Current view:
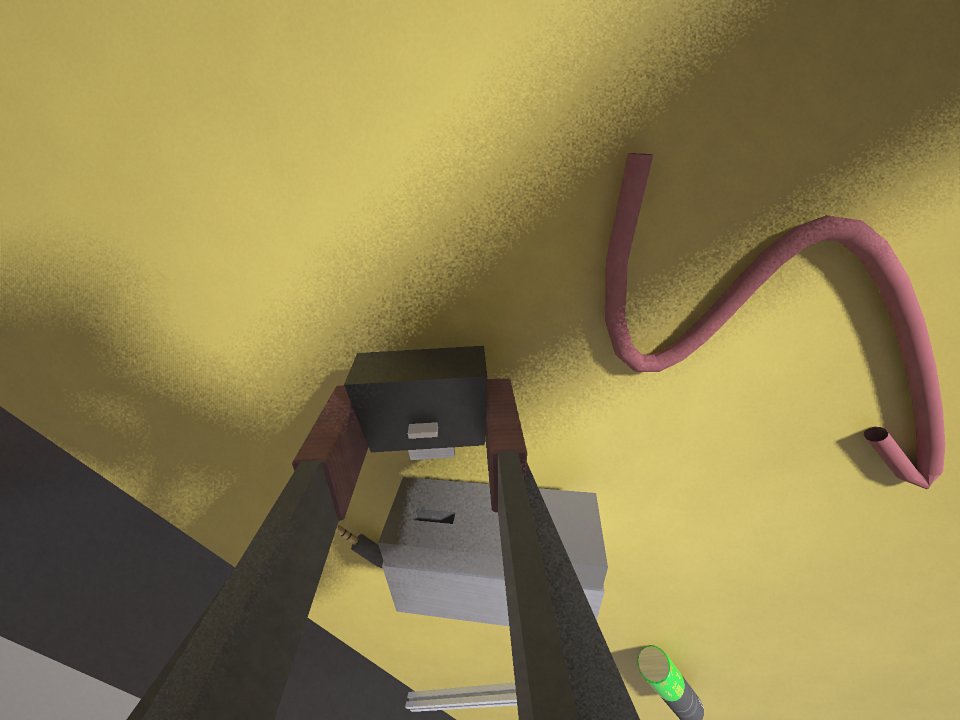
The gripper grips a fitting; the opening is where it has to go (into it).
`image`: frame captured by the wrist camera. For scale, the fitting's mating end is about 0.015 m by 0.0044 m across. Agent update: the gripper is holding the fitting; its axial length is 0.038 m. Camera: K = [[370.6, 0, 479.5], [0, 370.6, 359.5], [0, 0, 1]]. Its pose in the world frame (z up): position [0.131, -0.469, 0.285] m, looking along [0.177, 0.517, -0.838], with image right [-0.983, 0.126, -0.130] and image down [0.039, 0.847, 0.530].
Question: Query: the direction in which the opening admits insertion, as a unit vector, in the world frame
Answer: [0.09, 1.00, 0.00]
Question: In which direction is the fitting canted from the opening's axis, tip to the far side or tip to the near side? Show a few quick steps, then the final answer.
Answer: If it were straight, the fitting would be seen about 44° from end-on
It's seen about 43° from end-on
Its tail end leans 44 - 43 = 1° to the near side, so its tip points to the far side
Answer: far side
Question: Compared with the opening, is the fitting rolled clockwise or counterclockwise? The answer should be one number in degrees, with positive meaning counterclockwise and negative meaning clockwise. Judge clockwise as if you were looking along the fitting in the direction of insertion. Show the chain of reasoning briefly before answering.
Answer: Across its tip, its midline runs from (412, 455) to (453, 452)
Matched to the opening, that would run from (412, 452) to (453, 455)
So it's rolled about 10° counterclockwise
Answer: 10
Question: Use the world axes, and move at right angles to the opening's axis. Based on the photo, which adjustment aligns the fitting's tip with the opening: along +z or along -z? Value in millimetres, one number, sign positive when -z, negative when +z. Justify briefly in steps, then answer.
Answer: Move right ≈ -3.0 mm, along [-0.93, 0.09, -0.35]
Move to the far side ≈ -5.2 mm, along [0.35, -0.03, -0.94]
z: -3.0 × -0.35 + -5.2 × -0.94 = 5.9 mm
Answer: -5.9
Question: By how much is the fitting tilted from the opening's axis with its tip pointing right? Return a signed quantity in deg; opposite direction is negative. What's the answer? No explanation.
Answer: 1
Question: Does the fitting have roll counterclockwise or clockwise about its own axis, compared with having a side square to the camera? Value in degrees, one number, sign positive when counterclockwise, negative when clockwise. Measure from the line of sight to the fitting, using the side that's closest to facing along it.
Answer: -10
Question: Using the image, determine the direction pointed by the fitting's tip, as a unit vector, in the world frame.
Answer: [0.09, 1.00, -0.03]
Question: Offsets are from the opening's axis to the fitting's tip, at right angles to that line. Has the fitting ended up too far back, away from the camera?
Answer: Yes
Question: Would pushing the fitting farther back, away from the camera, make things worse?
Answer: Yes
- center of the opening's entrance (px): (433, 516)
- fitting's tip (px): (432, 454)
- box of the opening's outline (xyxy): [411, 508, 455, 524]
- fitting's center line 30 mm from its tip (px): (421, 385)
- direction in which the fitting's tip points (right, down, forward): [0.04, 0.83, 0.56]
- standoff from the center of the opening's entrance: 26.2 mm
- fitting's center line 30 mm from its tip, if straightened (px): (422, 383)
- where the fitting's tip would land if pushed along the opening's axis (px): (439, 502)
